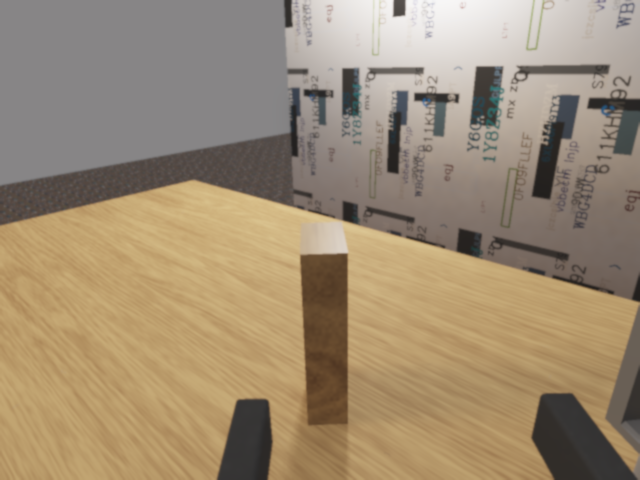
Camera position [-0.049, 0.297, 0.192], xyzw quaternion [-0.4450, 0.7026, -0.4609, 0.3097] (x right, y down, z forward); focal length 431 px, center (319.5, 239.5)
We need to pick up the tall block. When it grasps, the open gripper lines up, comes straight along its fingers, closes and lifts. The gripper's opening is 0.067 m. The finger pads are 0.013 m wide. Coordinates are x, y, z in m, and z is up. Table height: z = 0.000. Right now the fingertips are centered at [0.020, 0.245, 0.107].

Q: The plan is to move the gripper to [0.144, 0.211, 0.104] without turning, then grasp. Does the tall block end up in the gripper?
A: Yes

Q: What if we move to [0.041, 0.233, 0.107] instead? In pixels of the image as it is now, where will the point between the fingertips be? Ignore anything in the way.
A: [396, 359]

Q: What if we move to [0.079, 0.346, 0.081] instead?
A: [14, 461]
